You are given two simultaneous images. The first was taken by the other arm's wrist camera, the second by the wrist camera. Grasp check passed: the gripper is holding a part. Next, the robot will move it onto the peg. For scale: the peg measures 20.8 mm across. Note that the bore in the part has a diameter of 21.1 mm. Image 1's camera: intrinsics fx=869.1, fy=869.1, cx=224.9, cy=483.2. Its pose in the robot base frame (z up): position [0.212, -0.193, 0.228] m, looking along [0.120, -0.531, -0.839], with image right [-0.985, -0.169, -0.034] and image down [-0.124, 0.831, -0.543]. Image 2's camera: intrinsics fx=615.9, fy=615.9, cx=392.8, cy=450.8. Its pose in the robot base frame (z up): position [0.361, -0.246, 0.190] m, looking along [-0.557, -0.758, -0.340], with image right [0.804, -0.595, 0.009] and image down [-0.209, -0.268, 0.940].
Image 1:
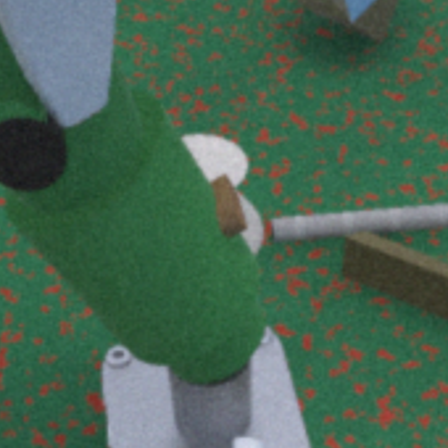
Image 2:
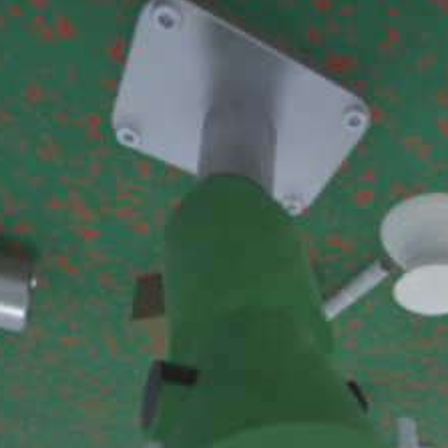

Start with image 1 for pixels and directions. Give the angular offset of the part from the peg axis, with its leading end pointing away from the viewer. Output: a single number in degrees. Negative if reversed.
1
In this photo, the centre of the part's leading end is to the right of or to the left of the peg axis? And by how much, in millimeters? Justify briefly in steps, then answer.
Leading end at [216, 338], peg at [208, 353]
Gap along the axis ≈ 5.3 mm
Pushed straight on, it lands at [217, 353]
Its miss has a component of 9.3 px to the right
Scale that way ≈ 4.11 px/mm
Offset = 9.3 / 4.11 = 2.3 mm
So: right, 2.3 mm
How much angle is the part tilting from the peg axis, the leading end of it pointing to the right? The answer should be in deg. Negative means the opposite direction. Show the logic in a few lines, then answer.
Leading end at [216, 338]
50 mm back along its center line: [101, 185]
If it were straight, that would be at [205, 157]
The difference has a component of 106.7 px to the left
At about 5.22 px/mm, that's 106.7 / 5.22 = 20.4 mm
Its tail end leans asin(20.4 / 50) = 24° that way, so its leading end points to the right
So: 24
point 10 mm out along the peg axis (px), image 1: [206, 324]
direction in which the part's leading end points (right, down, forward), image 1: [0.44, 0.46, 0.77]
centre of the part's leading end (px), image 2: [228, 221]
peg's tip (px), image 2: [233, 201]
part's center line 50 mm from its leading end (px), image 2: [250, 337]
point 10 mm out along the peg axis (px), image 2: [230, 231]
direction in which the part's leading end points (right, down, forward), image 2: [-0.27, -0.75, 0.61]
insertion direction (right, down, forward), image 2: [-0.01, -0.94, 0.34]
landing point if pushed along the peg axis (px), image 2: [229, 205]
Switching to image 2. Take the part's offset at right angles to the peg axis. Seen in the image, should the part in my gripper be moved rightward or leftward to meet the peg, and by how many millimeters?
Rightward, 1.0 mm
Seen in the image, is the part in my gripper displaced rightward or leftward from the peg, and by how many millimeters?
Leftward, 1.0 mm
